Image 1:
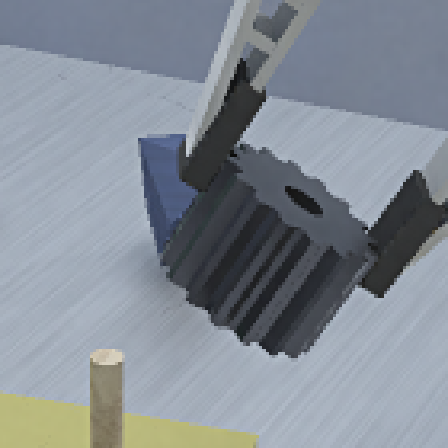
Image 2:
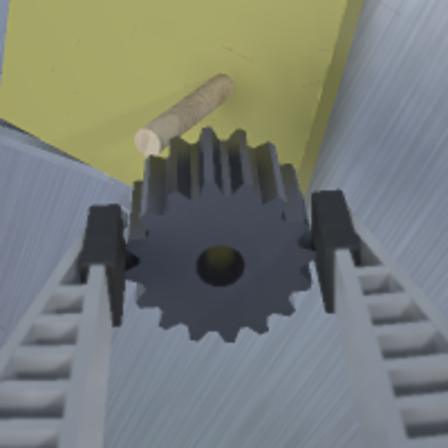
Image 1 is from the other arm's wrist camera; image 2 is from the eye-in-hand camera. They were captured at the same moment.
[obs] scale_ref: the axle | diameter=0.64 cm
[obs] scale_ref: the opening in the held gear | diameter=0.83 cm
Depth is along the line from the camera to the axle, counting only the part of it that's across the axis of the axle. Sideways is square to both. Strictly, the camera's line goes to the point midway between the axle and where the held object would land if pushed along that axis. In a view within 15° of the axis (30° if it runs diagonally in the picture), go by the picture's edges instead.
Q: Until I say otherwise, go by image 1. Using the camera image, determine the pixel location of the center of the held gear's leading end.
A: (235, 299)
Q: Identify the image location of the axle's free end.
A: (106, 356)
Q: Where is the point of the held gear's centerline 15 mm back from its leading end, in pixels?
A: (282, 231)
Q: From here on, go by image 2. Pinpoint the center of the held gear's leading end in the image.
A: (216, 205)
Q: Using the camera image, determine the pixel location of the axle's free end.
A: (147, 142)
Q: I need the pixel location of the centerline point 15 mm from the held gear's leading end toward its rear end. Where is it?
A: (219, 246)
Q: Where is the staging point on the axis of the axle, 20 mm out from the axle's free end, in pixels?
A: (92, 184)
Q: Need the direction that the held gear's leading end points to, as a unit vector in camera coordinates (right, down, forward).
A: [-0.01, -0.34, 0.94]
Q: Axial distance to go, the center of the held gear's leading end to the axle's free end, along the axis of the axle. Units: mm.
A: 13 mm
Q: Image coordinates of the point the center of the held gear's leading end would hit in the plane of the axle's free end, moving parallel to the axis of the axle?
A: (248, 174)
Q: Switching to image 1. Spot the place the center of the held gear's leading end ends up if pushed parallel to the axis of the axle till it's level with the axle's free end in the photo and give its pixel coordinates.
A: (231, 365)
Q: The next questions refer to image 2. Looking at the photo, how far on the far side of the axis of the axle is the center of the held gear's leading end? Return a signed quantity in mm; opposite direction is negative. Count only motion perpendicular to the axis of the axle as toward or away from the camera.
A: -15
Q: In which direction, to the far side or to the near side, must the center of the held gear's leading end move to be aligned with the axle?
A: far side
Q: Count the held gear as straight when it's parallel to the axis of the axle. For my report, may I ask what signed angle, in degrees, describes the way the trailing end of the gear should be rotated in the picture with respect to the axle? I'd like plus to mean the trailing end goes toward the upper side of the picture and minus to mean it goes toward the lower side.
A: +20°
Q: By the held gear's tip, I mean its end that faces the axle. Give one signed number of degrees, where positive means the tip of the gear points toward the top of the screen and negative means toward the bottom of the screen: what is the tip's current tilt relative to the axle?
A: 20
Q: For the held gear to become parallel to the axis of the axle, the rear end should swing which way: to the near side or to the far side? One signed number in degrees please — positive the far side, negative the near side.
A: 23
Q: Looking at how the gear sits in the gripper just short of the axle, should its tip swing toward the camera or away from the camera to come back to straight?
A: Its tip should swing 23° toward the camera.
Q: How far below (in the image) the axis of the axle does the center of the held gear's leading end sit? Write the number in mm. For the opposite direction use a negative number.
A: 18
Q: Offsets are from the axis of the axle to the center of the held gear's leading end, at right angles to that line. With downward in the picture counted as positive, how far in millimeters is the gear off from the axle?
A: +18 mm
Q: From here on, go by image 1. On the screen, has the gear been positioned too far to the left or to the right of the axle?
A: It has been positioned too far to the right.
